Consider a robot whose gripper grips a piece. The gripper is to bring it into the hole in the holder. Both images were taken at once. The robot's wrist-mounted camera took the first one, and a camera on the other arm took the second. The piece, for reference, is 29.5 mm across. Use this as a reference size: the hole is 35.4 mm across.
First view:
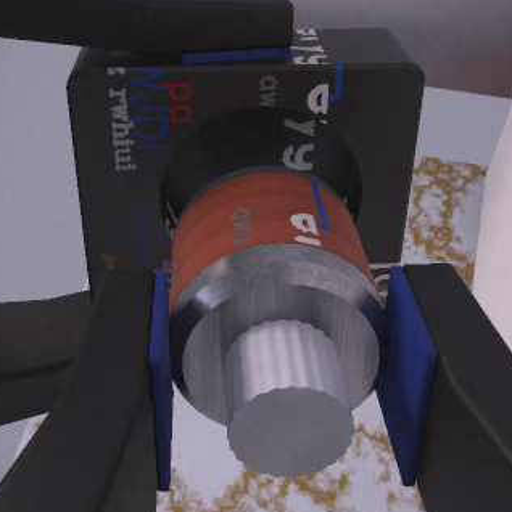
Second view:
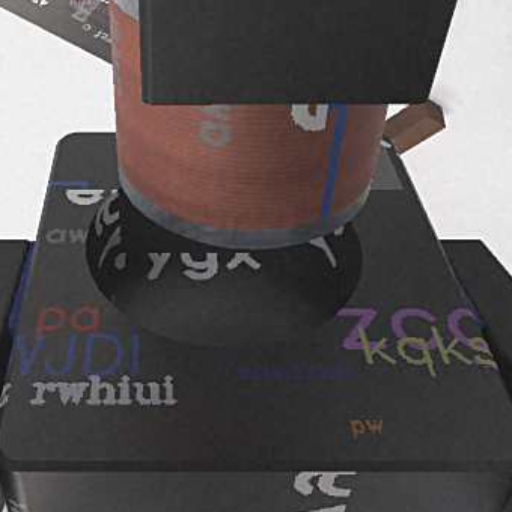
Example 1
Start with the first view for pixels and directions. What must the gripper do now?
It's lined up and straight, so slide it straight in.
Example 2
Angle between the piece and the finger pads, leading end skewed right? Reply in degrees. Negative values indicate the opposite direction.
0
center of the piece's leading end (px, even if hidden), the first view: (263, 240)
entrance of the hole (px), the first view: (260, 200)
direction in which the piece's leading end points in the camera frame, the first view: [-0.01, -0.50, 0.87]
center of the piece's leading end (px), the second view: (241, 177)
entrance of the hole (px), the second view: (222, 240)
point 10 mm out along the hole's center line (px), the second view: (226, 178)
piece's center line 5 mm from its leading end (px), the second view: (244, 142)
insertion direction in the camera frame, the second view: [0.00, 0.80, 0.60]
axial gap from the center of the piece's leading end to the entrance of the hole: 1.04 cm
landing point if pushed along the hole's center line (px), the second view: (236, 241)
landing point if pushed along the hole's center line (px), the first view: (258, 209)
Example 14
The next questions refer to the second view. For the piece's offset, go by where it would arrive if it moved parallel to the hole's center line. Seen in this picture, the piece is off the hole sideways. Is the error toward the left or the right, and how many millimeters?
Toward the right, 1.8 mm
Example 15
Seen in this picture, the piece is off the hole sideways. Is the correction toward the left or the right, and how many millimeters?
Toward the left, 1.8 mm
